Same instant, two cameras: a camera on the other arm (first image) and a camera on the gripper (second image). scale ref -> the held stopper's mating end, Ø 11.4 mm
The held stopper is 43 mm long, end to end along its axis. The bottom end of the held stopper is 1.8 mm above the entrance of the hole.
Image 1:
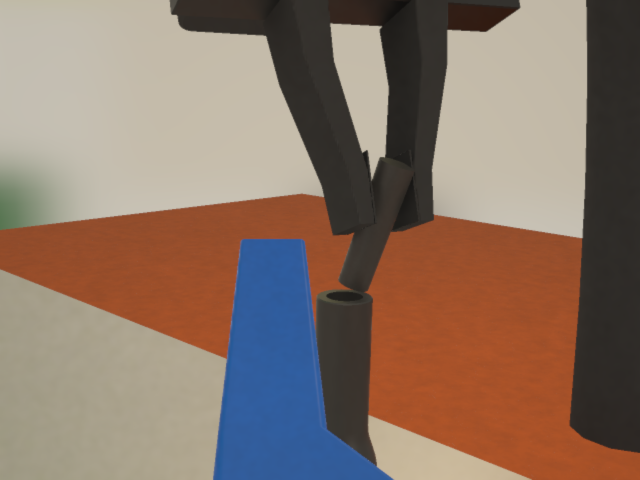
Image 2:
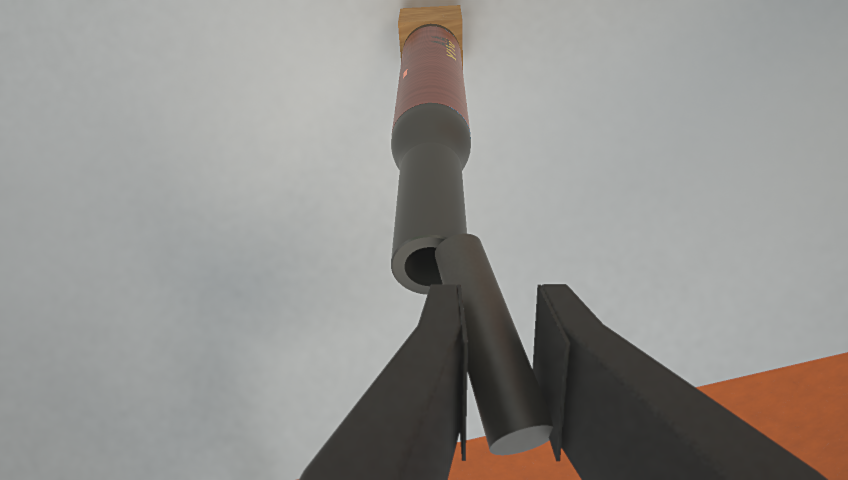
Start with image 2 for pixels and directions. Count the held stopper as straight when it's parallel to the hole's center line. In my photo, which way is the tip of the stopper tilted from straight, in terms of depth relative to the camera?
Toward the camera
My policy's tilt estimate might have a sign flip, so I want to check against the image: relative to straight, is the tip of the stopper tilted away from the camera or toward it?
The tip is tilted toward the camera.
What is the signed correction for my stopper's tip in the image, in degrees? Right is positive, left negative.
13°
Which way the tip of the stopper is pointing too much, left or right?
It points too much to the left.
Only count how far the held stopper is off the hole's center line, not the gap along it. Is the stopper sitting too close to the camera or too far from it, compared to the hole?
Too close
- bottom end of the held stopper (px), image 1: (353, 284)
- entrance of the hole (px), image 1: (344, 296)
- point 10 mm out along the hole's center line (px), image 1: (345, 266)
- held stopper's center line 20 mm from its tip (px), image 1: (373, 230)
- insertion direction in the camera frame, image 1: [-0.02, 0.98, 0.20]
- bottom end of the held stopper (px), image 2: (458, 249)
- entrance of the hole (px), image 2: (430, 267)
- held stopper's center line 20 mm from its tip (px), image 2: (484, 325)
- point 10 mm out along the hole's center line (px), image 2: (430, 297)
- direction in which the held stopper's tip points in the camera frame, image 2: [-0.22, -0.74, 0.63]
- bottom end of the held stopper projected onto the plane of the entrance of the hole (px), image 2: (457, 244)
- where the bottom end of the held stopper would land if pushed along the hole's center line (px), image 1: (353, 289)
